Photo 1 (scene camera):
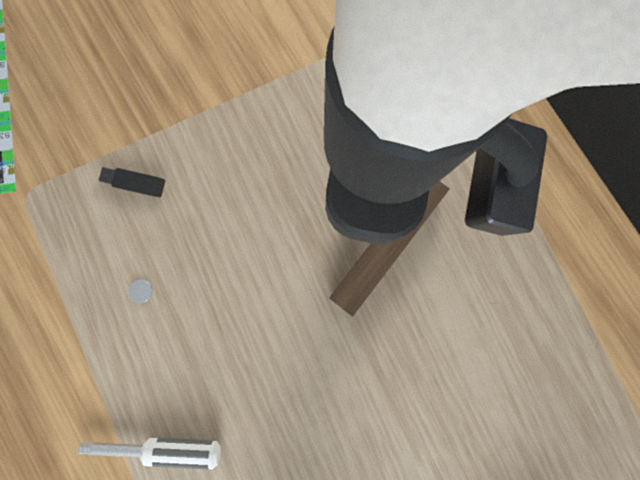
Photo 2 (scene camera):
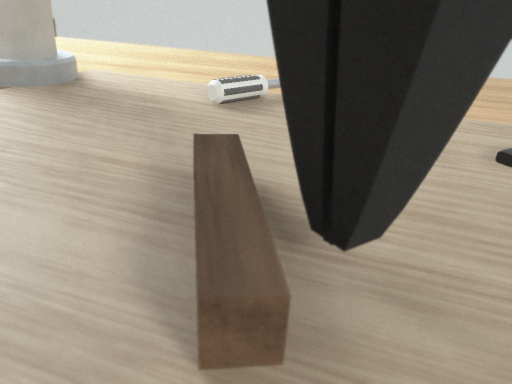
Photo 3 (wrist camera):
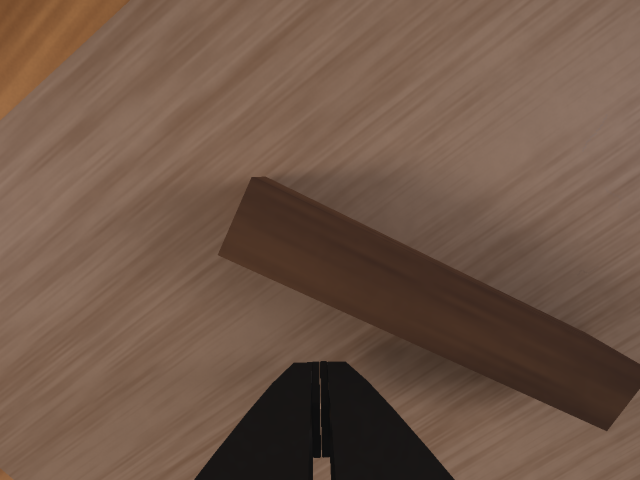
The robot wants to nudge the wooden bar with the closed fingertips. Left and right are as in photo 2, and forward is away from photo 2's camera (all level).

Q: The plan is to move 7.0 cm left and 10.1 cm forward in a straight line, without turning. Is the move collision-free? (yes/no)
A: no
